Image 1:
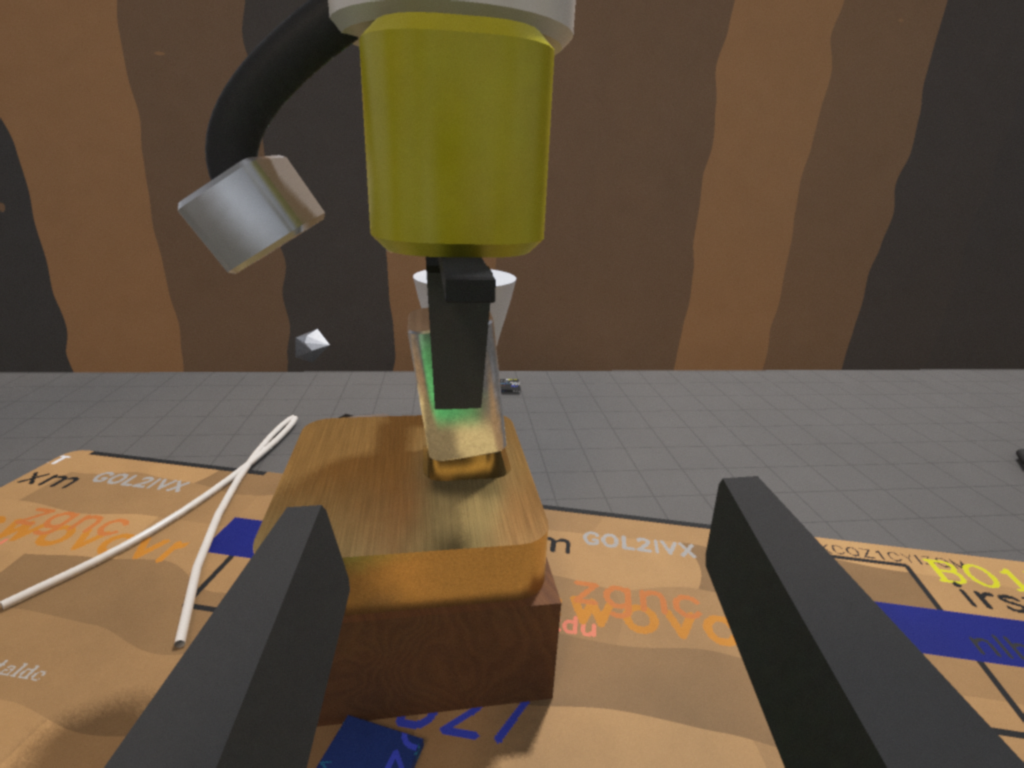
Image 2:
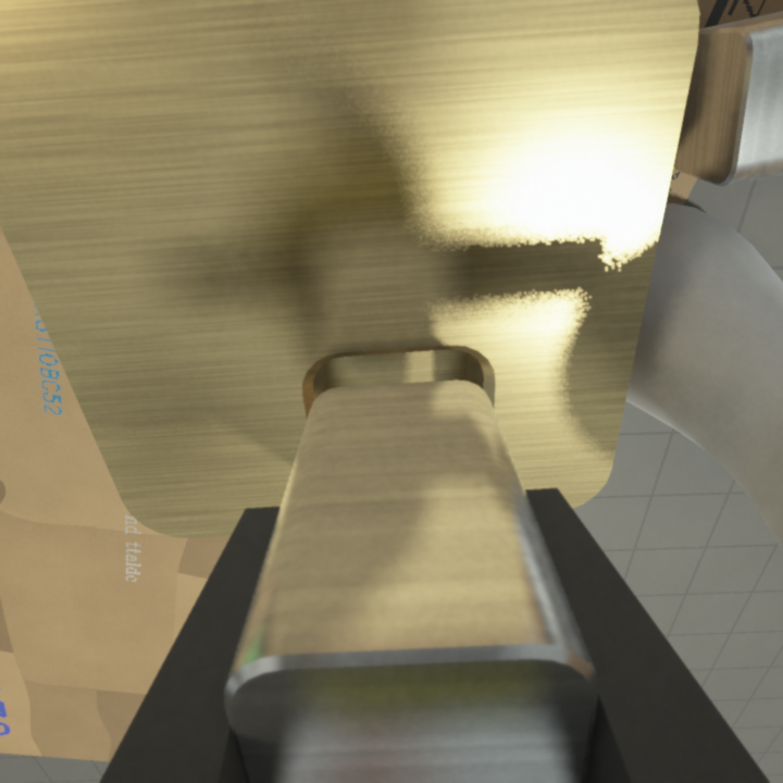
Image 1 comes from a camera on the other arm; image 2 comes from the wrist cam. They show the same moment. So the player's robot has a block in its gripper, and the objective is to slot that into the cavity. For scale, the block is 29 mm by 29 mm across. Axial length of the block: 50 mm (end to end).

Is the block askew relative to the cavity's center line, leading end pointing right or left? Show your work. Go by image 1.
Leading end at (466, 438)
10 mm back along its center line: (463, 415)
If it were straight, that would be at (466, 415)
The difference has a component of 3.3 px left
At about 2.64 px/mm, that's 3.3 / 2.64 = 1.2 mm
Its tail end leans asin(1.2 / 10) = 7° that way, so its leading end points right
Answer: Right

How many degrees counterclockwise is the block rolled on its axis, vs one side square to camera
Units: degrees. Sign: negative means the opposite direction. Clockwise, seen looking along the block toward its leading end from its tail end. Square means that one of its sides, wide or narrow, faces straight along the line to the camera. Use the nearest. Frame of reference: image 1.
1

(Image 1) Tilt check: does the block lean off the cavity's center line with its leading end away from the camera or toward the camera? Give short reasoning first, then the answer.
If it were straight, the block would be seen about 62° from end-on
It's seen about 61° from end-on
Its tail end leans 62 - 61 = 1° toward the camera, so its leading end points away from the camera
Answer: Away

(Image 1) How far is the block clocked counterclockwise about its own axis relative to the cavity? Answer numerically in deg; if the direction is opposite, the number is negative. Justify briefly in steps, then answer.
Across its leading end, its midline runs from (430, 443) to (501, 433)
Matched to the cavity, that would run from (430, 443) to (501, 433)
So it's rolled about 0°
Answer: 0

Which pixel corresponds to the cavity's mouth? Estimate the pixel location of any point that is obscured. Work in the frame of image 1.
(465, 457)

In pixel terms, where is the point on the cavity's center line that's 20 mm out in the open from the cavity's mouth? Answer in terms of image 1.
(465, 410)

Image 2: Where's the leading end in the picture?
(403, 460)

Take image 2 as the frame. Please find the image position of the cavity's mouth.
(401, 430)

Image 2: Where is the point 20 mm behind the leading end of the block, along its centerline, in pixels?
(406, 540)

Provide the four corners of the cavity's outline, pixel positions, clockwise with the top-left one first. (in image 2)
(307, 364), (486, 351), (481, 487), (329, 497)

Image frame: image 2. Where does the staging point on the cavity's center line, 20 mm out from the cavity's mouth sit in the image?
(407, 510)

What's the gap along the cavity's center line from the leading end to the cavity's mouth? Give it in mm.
8.3 mm

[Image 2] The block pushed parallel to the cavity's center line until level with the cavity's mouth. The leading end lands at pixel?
(400, 431)

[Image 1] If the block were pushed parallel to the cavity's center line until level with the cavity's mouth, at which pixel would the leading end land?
(466, 457)
